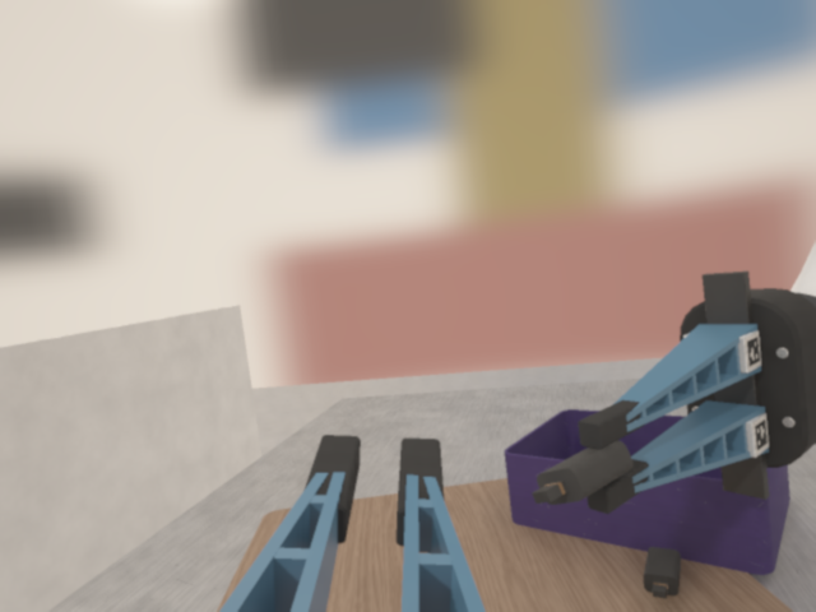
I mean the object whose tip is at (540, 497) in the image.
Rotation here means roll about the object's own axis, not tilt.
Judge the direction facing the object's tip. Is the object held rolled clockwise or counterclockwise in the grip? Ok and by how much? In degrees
21° counterclockwise
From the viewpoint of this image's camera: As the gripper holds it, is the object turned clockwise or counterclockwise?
counterclockwise
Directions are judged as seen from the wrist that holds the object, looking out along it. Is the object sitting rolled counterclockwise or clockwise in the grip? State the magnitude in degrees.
21° clockwise
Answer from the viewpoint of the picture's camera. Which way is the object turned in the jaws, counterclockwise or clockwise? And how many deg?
21° counterclockwise
